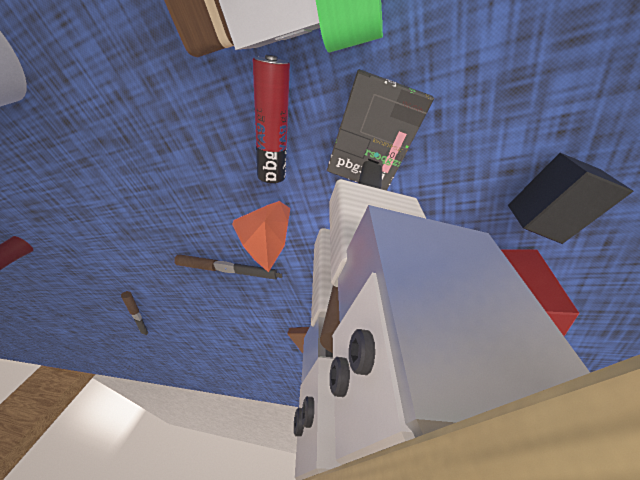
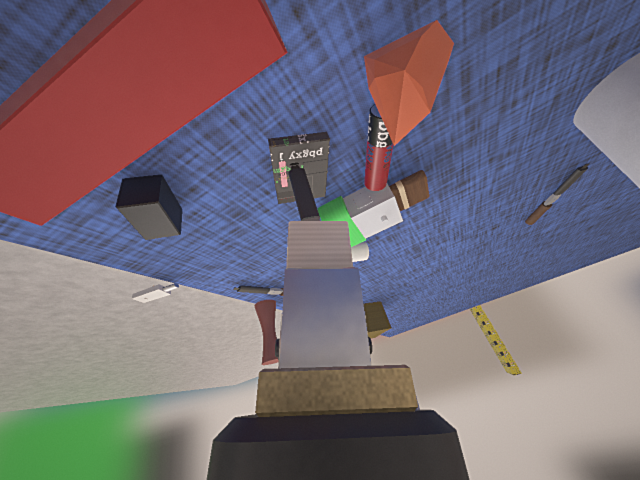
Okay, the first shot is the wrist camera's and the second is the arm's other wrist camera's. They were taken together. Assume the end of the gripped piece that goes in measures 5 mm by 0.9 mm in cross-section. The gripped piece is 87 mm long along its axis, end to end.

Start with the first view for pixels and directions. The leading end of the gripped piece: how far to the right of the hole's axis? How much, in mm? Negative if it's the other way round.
0.0

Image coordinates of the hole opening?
x=373, y=161

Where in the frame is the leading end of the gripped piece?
x=373, y=163

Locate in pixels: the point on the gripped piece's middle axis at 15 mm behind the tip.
x=370, y=177

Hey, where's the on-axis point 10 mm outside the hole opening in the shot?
x=371, y=170

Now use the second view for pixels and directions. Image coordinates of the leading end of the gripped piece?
x=294, y=165

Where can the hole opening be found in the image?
x=294, y=163

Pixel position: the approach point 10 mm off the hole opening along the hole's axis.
x=298, y=176

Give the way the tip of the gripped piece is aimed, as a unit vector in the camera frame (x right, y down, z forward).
[-0.25, -0.81, 0.53]

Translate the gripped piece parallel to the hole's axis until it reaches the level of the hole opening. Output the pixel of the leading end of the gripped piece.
x=294, y=163

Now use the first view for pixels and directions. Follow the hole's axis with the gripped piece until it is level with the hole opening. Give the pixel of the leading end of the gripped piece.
x=373, y=161

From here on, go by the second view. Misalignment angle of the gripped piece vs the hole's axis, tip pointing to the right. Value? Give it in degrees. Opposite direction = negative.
0
